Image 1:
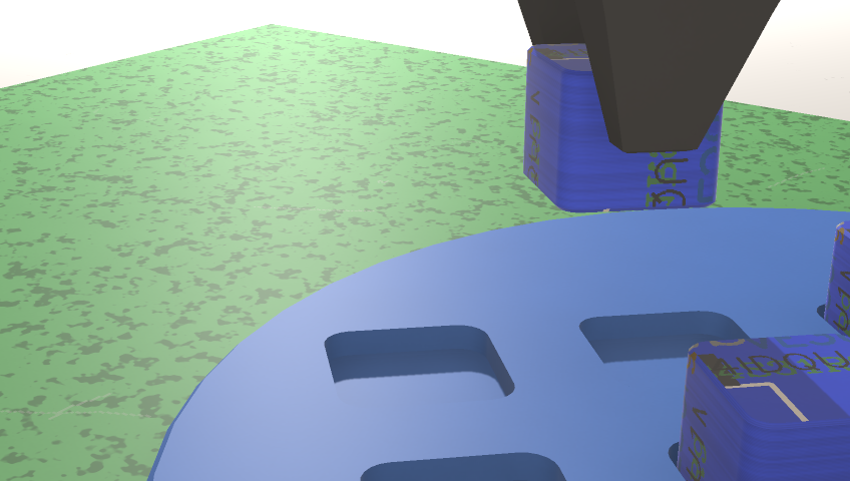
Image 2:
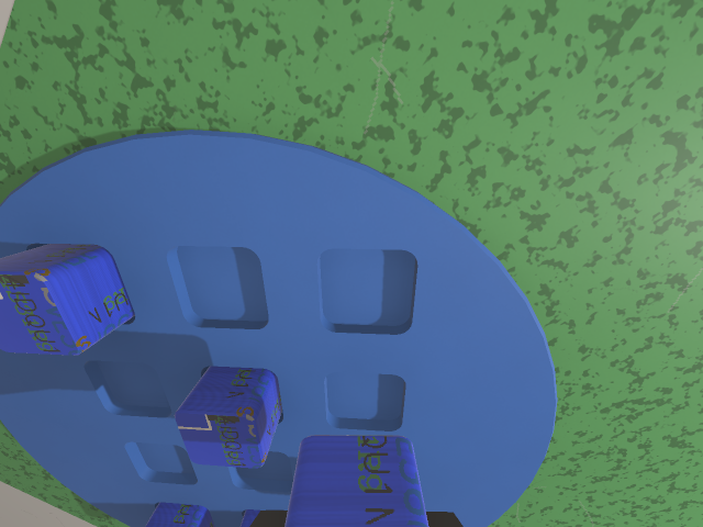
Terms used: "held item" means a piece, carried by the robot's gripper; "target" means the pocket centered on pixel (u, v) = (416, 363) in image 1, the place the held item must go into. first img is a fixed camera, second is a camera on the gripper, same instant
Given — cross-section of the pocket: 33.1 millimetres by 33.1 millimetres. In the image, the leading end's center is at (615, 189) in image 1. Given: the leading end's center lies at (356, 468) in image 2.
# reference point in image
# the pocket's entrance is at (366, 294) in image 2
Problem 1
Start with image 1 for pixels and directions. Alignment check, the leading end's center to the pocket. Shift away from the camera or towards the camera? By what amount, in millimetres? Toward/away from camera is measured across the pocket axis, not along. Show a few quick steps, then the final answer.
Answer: Image 1: leading end at (615, 189), pocket at (416, 363)
Image 2: leading end at (356, 468), pocket at (366, 294)
Let g be the gap along the axis, d the offset away from image 1's camera, and s the offset to the right in image 1
s ≈ 36.0 mm
In image 1 it looks 33.1 mm out along the axis: 0.9 g + 0.44 d - 0.03 s = 33.1
In image 2 it looks -1.2 mm across the axis (right is positive): 0.97 d - 0.25 s = -1.2
Solving: g = 34.0 mm, d = 8.0 mm
So: 8.0 mm towards
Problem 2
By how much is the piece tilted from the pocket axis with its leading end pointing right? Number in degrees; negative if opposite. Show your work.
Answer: Leading end at (615, 189)
10 mm back along its center line: (618, 136)
If it were straight, that would be at (619, 137)
The difference has a component of 0.7 px left
At about 5.49 px/mm, that's 0.7 / 5.49 = 0.1 mm
Its rear end leans asin(0.1 / 10) = 1° that way, so its leading end points right
So: 1
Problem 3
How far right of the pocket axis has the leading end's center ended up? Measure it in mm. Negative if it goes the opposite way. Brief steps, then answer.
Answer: Leading end at (615, 189), pocket at (416, 363)
Gap along the axis ≈ 34.3 mm
Pushed straight in, it lands at (603, 355)
Its miss has a component of 186.4 px right
Scale that way ≈ 5.18 px/mm
Offset = 186.4 / 5.18 = 36.0 mm
So: 36.0
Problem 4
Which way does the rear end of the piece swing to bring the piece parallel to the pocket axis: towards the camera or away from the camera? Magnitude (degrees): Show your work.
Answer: Leading end at (615, 189)
10 mm back along its center line: (618, 136)
If it were straight, that would be at (619, 137)
The difference has a component of 0.8 px away from the camera
At about 1.55 px/mm, that's 0.8 / 1.55 = 0.5 mm
Its rear end leans asin(0.5 / 10) = 3° that way, so its leading end points towards the camera
So: 3° towards
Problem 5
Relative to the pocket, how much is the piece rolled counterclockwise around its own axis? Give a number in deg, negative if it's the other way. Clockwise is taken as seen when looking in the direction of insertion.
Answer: 0
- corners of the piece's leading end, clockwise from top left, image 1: (522, 172), (661, 167), (717, 206), (564, 213)
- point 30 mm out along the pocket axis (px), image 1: (419, 216)
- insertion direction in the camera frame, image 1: [-0.02, 0.94, 0.35]
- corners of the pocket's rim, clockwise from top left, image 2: (316, 248), (419, 250), (411, 335), (321, 331)
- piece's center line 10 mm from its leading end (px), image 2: (356, 513)
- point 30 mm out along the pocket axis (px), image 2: (364, 355)
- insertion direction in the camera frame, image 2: [0.07, -0.39, 0.92]
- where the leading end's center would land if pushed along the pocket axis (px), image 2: (360, 375)
